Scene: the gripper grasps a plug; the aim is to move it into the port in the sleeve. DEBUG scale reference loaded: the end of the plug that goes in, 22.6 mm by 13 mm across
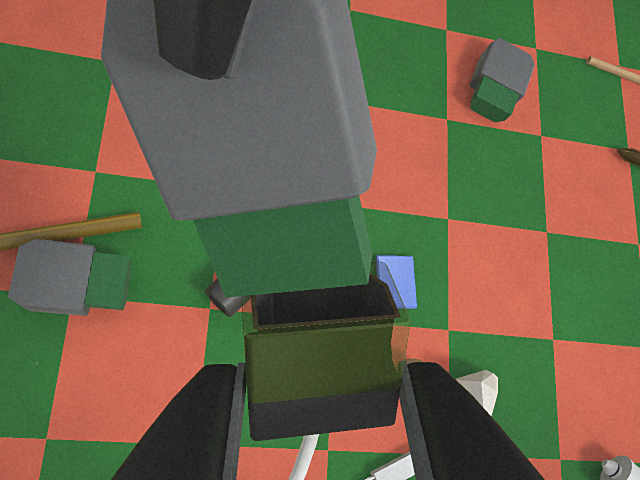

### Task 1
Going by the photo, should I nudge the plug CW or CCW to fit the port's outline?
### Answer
Nudge it 18° CCW.
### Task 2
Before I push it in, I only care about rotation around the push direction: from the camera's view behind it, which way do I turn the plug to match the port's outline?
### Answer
Counterclockwise
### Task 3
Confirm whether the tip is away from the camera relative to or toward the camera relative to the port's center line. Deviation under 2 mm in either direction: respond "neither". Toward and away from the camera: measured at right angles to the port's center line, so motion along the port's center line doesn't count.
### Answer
toward
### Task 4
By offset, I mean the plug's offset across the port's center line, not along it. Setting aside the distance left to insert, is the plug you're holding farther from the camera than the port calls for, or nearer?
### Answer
Nearer
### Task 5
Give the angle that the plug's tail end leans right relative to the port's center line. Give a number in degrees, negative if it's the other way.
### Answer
-15
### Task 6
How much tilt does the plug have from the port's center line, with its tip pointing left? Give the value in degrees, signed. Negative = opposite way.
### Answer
-15
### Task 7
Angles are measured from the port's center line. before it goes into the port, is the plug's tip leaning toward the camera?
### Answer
yes
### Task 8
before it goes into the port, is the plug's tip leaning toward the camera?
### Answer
yes
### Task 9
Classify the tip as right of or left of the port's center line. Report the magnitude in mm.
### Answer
3 mm left
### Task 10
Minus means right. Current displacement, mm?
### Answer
3 mm
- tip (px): (302, 266)
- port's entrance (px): (321, 294)
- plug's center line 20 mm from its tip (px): (267, 152)
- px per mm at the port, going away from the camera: 3.5
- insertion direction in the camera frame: [-0.04, 0.83, 0.55]
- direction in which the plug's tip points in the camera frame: [0.23, 0.82, 0.52]
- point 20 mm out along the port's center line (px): (325, 195)
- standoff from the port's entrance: 10 mm
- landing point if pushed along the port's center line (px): (302, 314)
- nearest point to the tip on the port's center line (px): (323, 248)
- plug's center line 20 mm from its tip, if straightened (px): (304, 150)
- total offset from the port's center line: 6 mm
